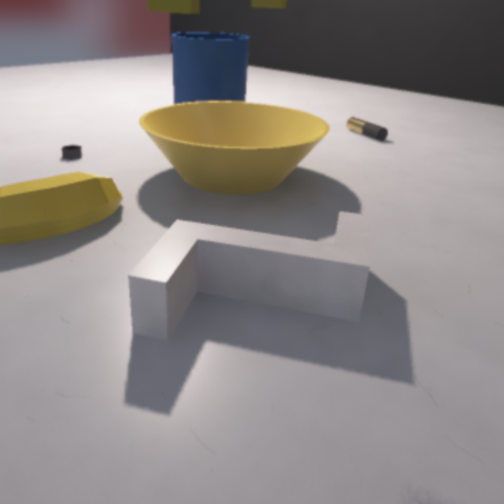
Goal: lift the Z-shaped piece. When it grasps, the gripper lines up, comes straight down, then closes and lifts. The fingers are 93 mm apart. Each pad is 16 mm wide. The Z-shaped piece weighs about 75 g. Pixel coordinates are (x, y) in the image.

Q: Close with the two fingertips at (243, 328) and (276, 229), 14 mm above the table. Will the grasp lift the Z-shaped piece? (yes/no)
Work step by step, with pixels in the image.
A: Way in: clear.
The fingers overlap it by 15 mm from their tips.
Width at the pads: 16 mm
Once gripped, the pads press on it head-on.
Weight: about 75 g
Center of mass: (263, 268), 0 mm horizontally from the middle of where it's gripped
The pads can hold that.
Answer: yes
